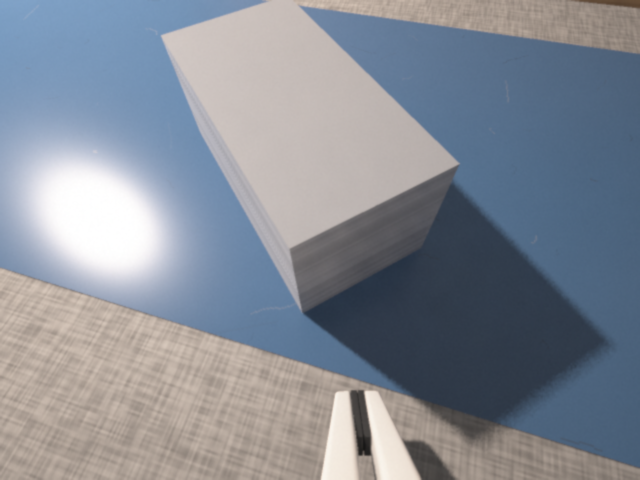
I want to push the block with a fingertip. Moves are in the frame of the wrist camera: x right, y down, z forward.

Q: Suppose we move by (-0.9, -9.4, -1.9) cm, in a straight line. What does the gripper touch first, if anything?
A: The block
